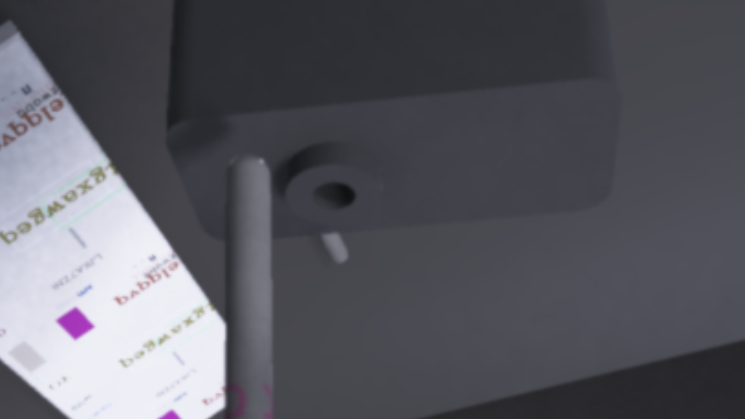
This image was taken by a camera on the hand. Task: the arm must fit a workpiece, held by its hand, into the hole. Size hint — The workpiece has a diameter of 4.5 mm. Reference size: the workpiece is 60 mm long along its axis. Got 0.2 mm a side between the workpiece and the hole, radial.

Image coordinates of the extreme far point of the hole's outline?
(333, 209)

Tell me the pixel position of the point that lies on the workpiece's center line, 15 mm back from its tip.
(248, 286)

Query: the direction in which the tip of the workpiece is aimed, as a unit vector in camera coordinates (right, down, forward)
[-0.04, -0.93, 0.37]

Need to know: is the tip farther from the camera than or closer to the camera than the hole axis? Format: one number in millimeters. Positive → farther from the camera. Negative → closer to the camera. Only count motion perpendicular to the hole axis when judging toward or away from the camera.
-10.7

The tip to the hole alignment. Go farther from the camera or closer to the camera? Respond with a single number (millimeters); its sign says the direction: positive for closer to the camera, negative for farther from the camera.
-10.7

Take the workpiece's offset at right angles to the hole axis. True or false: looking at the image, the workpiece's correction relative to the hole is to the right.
True

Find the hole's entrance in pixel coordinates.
(334, 196)

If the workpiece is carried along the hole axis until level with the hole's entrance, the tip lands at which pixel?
(248, 130)

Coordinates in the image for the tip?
(248, 159)

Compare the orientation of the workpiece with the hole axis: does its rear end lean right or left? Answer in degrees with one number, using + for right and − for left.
1

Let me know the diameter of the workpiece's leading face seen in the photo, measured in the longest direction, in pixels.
20

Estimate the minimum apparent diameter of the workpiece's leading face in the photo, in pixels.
13

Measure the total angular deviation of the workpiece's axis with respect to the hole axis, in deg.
2
